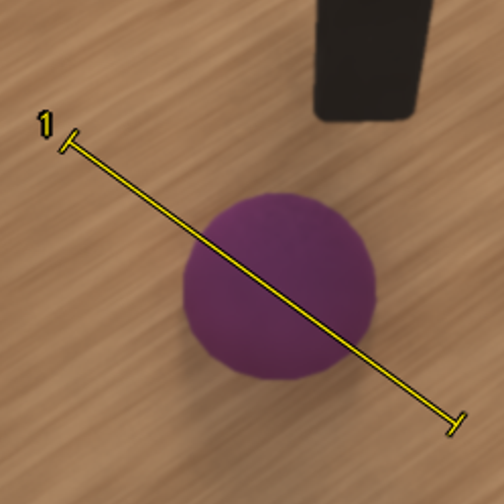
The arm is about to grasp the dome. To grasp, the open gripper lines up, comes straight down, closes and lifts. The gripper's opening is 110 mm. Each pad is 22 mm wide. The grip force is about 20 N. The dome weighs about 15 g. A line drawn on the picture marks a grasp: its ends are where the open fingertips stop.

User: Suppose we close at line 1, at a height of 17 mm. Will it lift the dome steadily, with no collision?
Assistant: No.
